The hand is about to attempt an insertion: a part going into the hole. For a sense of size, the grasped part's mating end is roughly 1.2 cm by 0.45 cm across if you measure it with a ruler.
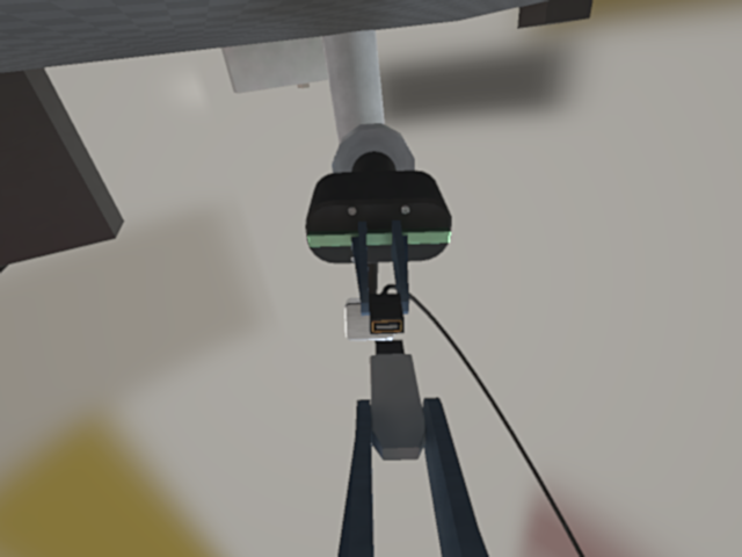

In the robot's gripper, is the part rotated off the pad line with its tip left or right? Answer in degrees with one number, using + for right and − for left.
0
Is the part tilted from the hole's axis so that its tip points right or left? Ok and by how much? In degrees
0 degrees
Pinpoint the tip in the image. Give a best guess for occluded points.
(388, 343)
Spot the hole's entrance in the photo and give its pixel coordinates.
(386, 326)
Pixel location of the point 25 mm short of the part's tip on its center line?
(393, 385)
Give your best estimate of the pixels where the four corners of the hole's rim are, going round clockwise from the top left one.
(373, 322), (400, 321), (400, 330), (373, 331)
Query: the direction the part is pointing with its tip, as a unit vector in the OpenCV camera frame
[-0.02, -0.46, 0.89]
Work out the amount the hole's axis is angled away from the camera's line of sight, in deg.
35
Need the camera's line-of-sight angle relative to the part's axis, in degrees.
38
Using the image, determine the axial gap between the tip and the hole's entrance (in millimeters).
12.7
